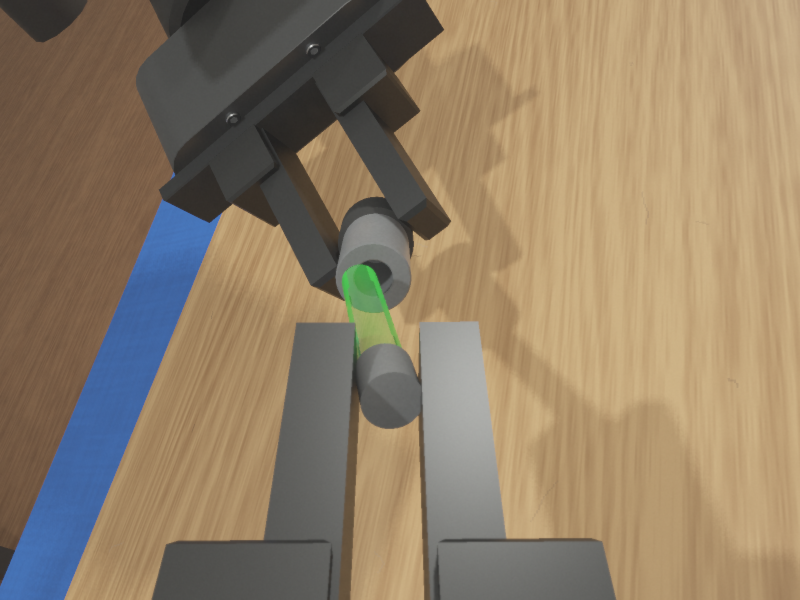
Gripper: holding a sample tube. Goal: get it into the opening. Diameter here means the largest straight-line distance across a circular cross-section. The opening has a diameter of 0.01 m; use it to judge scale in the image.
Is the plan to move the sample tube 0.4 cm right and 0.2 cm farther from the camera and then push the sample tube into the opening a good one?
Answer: No. Swing the sample tube's rear end 7° left and 2° farther from the camera, pivoting on its leading end. Then make that move, and slide it straight in.
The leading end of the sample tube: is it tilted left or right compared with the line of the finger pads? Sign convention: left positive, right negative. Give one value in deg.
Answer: 8
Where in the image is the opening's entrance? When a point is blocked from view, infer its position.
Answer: (373, 278)
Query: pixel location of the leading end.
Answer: (359, 280)
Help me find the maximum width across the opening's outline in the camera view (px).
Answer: 39 px
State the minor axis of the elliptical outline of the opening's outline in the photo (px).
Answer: 36 px
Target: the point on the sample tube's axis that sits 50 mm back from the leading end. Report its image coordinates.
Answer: (384, 372)
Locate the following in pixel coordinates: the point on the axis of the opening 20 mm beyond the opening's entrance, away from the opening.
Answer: (371, 309)
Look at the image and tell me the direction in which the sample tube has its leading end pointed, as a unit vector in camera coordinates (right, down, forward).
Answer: [-0.14, -0.35, 0.93]
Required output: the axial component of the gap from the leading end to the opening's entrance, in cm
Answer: 0.9 cm
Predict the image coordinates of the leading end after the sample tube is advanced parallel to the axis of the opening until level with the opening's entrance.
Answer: (360, 268)
